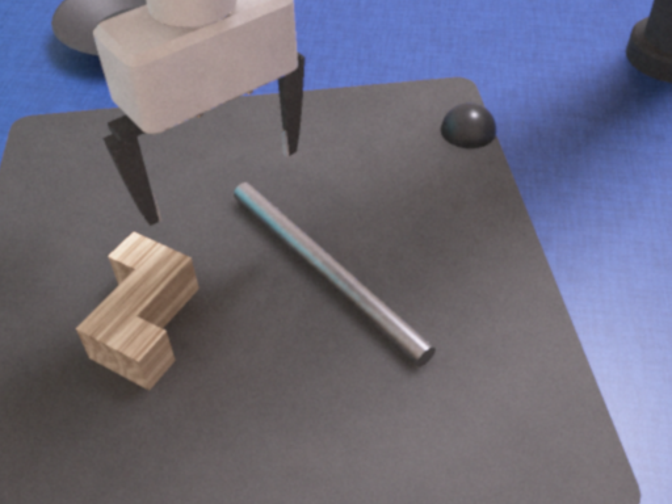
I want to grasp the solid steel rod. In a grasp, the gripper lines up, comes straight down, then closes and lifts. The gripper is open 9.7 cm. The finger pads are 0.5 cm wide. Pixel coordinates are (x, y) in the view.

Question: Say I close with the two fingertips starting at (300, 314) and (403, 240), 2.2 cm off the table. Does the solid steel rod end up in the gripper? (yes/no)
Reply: no
